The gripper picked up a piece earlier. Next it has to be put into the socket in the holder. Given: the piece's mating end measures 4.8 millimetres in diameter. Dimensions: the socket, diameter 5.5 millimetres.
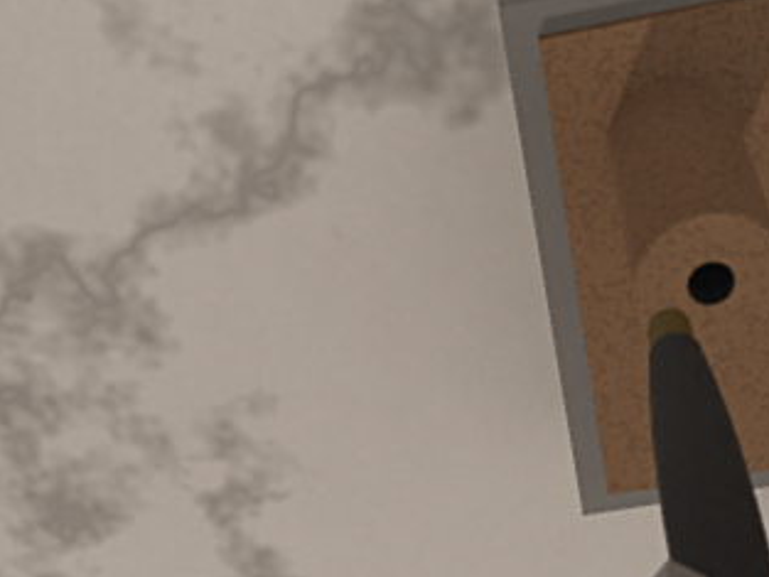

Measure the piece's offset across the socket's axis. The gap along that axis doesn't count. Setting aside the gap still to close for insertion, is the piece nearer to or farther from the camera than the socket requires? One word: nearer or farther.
nearer
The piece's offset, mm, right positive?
-5.6 mm
